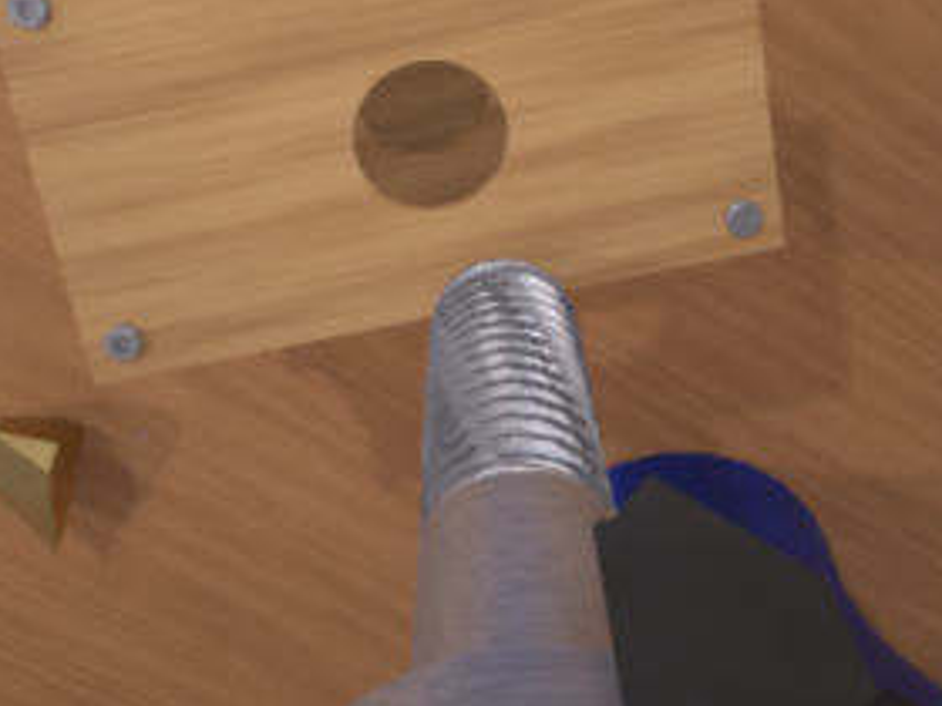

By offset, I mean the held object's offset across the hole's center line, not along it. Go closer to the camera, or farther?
Closer.
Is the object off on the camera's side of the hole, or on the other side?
the other side
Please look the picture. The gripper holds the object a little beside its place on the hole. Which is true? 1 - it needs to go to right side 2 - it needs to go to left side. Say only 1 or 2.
2
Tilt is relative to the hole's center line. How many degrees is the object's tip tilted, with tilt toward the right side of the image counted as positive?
5°
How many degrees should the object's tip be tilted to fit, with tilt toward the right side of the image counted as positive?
-5°
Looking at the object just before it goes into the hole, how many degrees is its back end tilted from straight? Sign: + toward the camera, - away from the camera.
-4°
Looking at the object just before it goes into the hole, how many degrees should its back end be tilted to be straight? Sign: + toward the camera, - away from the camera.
+4°
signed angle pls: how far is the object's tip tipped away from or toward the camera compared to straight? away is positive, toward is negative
-4°
